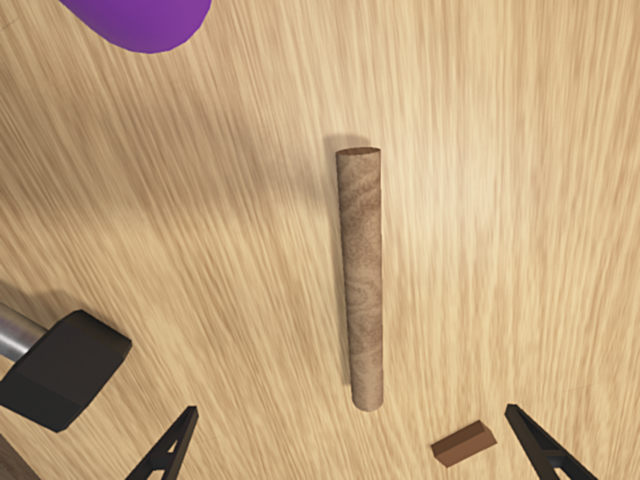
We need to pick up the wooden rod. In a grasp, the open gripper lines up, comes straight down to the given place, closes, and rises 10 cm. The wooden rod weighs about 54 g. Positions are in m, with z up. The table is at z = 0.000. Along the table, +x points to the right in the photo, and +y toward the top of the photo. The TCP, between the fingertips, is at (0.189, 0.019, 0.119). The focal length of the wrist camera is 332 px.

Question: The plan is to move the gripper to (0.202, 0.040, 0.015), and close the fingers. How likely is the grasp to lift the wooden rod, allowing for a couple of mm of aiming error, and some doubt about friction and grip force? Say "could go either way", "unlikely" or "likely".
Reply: could go either way

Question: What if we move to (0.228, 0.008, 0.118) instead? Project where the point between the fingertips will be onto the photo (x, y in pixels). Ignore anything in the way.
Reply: (461, 431)

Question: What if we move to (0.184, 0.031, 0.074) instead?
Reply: (333, 303)

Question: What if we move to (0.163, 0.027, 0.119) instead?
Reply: (276, 393)
